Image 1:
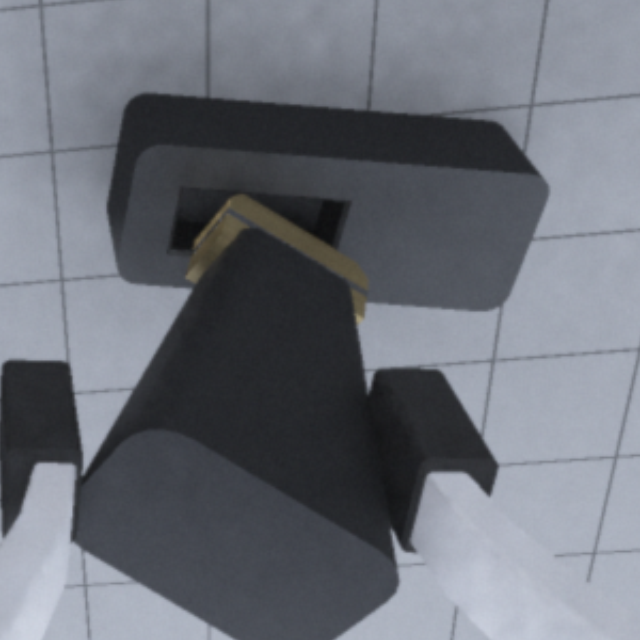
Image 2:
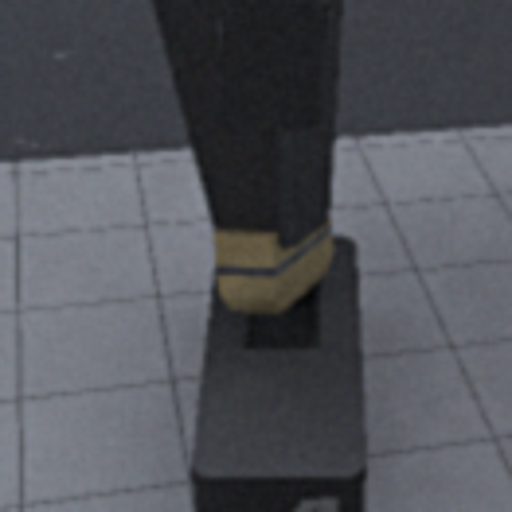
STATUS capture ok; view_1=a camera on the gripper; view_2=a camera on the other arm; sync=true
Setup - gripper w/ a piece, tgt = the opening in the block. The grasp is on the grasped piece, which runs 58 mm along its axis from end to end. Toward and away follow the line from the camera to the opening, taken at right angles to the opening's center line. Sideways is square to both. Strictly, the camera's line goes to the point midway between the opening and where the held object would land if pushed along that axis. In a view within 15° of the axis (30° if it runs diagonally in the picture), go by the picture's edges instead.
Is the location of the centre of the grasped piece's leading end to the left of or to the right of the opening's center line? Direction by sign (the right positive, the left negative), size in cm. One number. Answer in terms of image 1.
0.24
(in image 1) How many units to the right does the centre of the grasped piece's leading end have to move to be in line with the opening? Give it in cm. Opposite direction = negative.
-0.24
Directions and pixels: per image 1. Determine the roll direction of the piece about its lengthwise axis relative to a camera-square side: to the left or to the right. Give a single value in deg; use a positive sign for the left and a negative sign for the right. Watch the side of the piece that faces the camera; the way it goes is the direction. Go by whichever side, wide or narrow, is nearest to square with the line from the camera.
-25.9
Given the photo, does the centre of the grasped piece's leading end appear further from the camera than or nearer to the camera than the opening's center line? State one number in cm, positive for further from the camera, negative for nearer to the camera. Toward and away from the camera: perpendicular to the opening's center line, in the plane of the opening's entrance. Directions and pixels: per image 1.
0.17
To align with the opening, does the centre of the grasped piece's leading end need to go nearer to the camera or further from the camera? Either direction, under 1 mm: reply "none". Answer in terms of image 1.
Nearer
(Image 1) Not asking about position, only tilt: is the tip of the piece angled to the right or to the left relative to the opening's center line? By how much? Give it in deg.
Right, 17.2°
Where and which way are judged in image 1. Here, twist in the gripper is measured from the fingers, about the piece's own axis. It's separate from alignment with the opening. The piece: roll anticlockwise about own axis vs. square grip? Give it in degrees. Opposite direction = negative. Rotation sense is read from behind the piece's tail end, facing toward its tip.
-24.7
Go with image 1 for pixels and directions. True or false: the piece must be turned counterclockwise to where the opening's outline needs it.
True
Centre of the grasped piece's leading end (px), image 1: [283, 246]
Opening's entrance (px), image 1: [257, 228]
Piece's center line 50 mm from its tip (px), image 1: [234, 495]
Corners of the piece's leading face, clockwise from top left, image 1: [242, 193], [356, 262], [322, 296], [212, 230]
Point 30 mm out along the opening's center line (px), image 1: [303, 351]
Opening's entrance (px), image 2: [282, 300]
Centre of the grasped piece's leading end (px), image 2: [281, 290]
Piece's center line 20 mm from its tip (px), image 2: [268, 163]
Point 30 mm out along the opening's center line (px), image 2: [283, 131]
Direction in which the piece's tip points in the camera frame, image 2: [0.05, 0.95, 0.30]
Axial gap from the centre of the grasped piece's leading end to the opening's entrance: 0.41 cm
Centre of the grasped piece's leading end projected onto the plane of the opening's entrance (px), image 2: [281, 311]
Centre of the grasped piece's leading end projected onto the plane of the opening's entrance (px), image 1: [277, 231]
